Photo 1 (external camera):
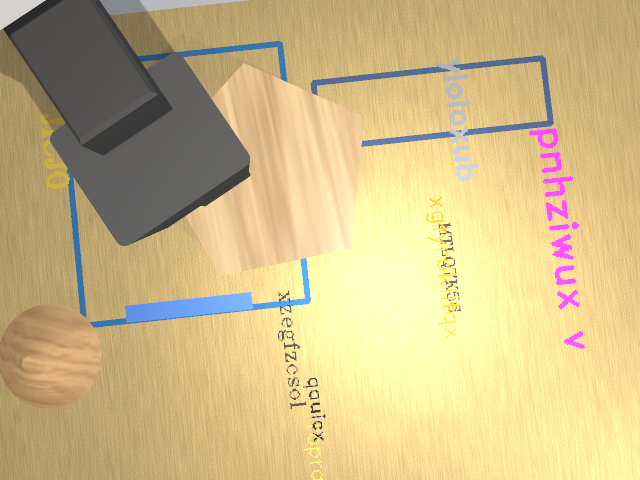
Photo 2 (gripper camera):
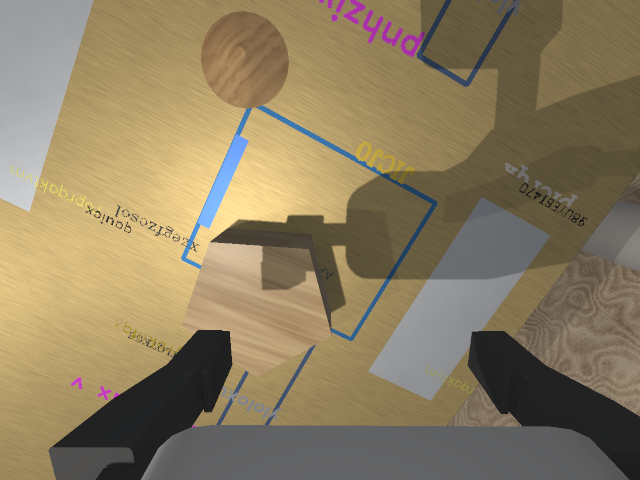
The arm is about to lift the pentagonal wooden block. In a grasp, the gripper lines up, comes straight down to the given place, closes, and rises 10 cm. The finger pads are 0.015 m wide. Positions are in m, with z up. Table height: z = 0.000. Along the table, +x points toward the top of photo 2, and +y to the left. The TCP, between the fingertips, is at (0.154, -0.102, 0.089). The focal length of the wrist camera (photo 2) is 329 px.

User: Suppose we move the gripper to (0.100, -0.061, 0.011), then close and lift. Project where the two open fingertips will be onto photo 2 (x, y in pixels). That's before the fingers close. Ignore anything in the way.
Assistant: (205, 353) and (343, 353)

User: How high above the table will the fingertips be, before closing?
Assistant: 0.011 m

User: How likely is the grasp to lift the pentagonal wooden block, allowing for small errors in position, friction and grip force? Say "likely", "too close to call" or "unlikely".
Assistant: unlikely

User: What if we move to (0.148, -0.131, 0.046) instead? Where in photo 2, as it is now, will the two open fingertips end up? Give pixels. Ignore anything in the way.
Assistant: (310, 309) and (488, 310)

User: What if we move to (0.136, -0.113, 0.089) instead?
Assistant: (261, 389) and (491, 390)
